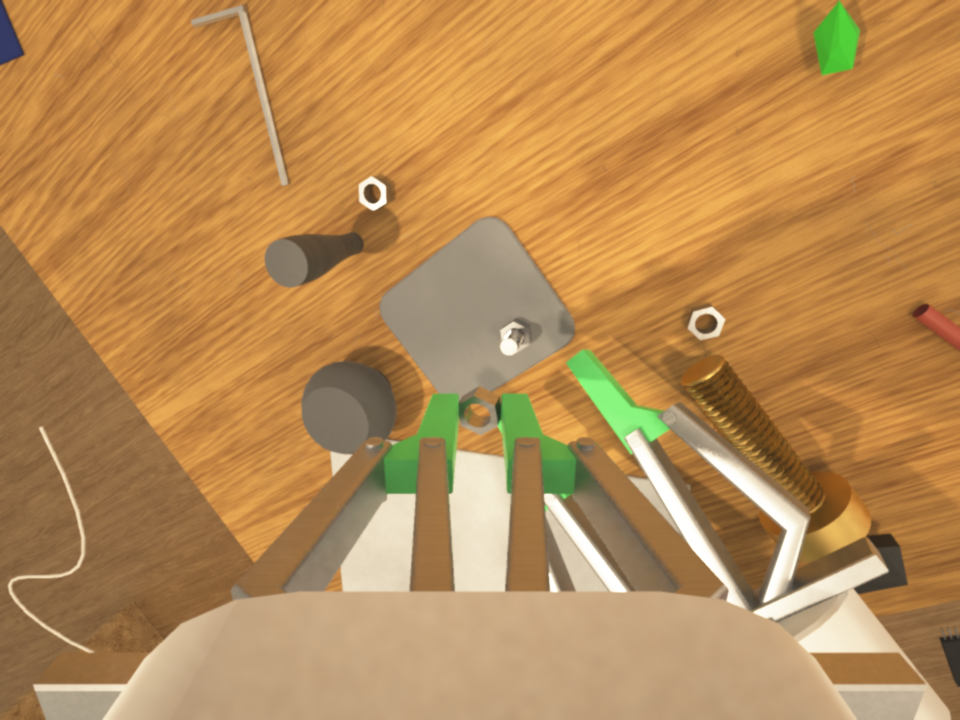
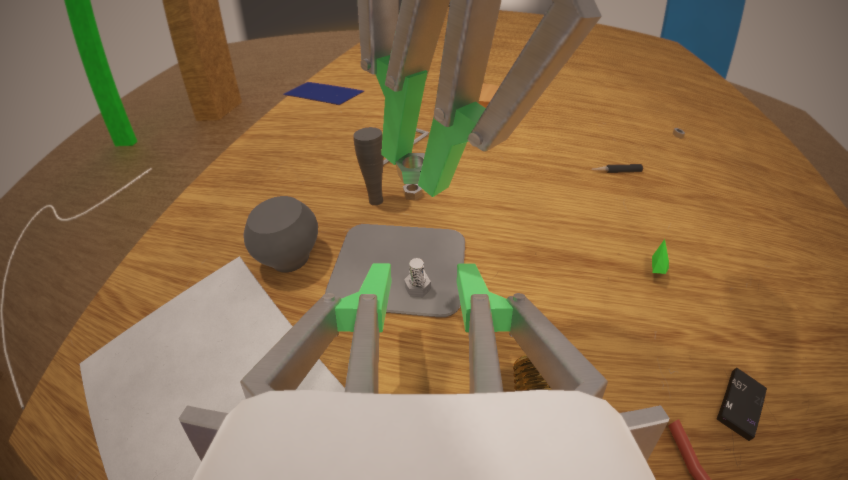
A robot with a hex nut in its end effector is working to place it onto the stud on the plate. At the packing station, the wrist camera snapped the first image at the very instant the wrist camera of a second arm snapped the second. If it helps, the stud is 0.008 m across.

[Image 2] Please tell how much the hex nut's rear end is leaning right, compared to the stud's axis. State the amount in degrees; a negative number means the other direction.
-5
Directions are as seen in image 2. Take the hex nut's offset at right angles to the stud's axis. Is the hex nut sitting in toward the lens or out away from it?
in
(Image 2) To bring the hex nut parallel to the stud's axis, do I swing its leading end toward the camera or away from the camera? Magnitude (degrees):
Toward, 4°
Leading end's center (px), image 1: [482, 405]
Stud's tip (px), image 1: [508, 347]
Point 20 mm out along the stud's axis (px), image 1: [498, 363]
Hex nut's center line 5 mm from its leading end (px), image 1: [478, 413]
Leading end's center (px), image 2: [415, 174]
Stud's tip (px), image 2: [416, 263]
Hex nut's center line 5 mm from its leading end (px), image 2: [413, 165]
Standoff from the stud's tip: 57.5 mm
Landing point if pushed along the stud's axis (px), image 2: [419, 267]
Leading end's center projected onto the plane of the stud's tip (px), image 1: [515, 349]
